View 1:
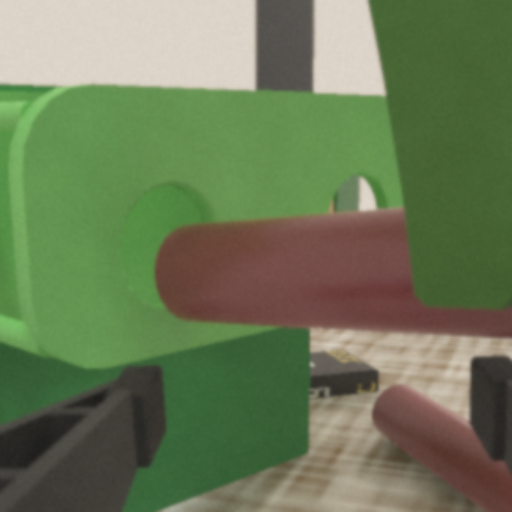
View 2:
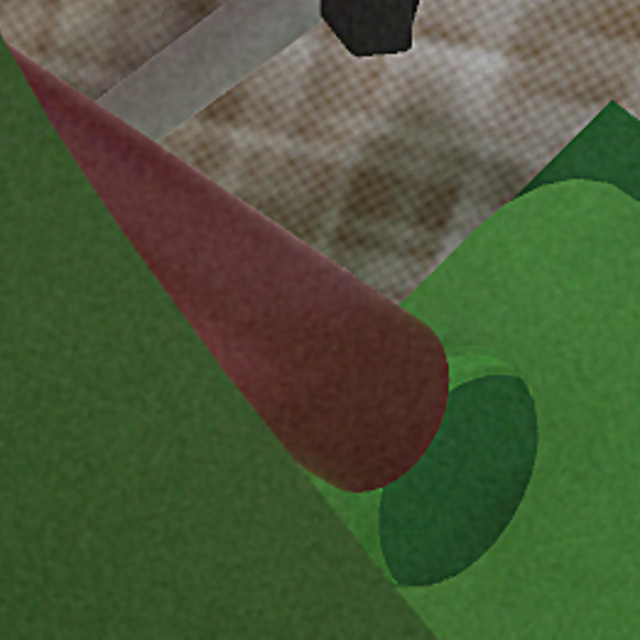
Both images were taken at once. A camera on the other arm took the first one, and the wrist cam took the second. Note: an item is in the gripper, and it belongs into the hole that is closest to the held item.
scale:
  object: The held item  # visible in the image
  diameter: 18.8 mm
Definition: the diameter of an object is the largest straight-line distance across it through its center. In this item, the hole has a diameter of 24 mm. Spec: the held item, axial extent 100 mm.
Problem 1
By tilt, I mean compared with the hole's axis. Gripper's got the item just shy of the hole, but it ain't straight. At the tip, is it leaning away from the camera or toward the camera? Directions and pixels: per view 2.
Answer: Away
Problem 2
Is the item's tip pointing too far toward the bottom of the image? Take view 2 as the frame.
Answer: No
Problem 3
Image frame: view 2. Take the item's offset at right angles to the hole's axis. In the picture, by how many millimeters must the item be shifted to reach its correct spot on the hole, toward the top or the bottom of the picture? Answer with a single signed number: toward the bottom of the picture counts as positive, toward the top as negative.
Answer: +1.6 mm
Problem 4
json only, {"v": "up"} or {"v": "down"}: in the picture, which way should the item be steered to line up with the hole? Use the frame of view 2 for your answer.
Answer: {"v": "down"}
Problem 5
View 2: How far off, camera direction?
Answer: 4.2 mm too far from the camera.
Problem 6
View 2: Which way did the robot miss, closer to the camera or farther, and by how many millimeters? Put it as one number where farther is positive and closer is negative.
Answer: +4.2 mm
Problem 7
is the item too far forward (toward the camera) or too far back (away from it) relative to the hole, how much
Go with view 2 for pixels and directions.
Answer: too far back, 4.2 mm
